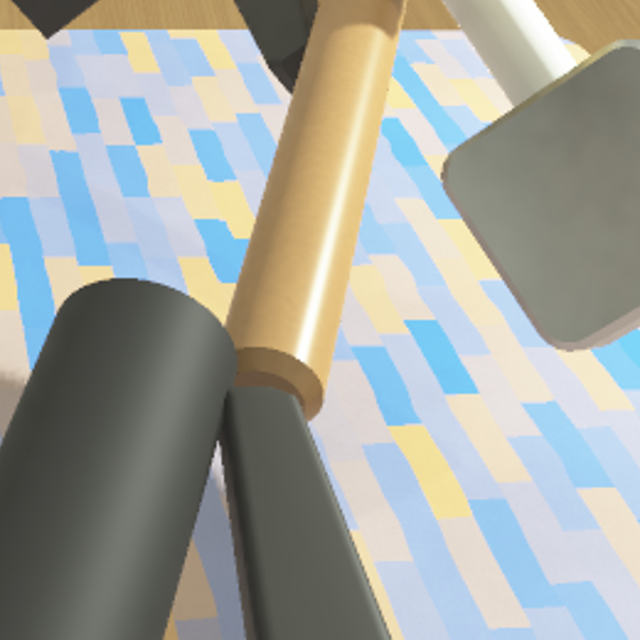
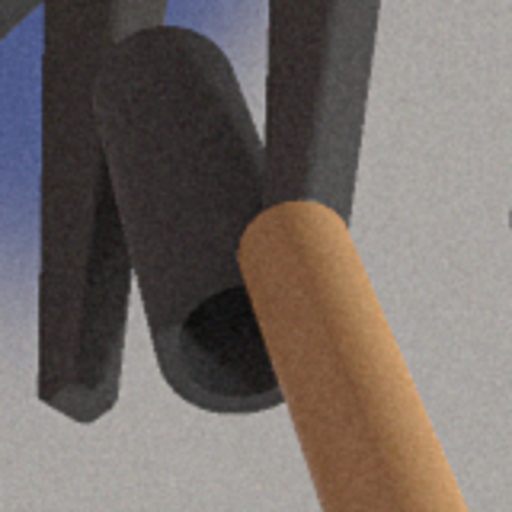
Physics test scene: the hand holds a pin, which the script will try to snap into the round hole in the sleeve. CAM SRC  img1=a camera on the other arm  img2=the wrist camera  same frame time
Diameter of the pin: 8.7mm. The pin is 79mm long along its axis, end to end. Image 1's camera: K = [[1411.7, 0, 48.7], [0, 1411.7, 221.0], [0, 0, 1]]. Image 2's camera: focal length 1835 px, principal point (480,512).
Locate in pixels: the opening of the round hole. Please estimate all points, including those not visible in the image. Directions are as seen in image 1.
(143,349)

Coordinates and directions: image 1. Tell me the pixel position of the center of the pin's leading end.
(263,400)

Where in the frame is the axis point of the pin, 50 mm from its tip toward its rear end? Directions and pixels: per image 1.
(352,46)

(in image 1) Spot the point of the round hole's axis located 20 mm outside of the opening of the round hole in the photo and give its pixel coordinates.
(200,188)

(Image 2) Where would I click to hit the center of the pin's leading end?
(292,243)

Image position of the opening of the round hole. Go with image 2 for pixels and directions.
(244,342)

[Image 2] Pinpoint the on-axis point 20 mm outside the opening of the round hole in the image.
(292,494)

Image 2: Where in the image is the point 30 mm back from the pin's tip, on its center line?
(381,476)

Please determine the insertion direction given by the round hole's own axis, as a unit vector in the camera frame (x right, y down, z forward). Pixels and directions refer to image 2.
[-0.27, -0.61, 0.74]

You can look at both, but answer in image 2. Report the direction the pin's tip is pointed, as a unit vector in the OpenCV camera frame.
[-0.27, -0.61, 0.74]

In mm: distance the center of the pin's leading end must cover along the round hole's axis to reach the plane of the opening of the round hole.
0 mm

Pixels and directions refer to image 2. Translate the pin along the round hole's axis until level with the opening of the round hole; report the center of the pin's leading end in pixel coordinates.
(290,240)

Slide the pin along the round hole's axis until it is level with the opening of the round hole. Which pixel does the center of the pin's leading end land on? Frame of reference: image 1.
(262,405)

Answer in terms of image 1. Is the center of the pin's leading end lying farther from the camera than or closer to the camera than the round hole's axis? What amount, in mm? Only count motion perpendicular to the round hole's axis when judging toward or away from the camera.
farther, 2 mm

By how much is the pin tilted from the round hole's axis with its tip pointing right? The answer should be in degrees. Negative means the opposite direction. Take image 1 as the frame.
0

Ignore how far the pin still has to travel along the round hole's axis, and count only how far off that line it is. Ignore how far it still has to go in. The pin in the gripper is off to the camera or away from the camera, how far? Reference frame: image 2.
To the camera, 8 mm.

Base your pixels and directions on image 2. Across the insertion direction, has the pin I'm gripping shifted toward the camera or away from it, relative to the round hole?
It has shifted toward the camera.
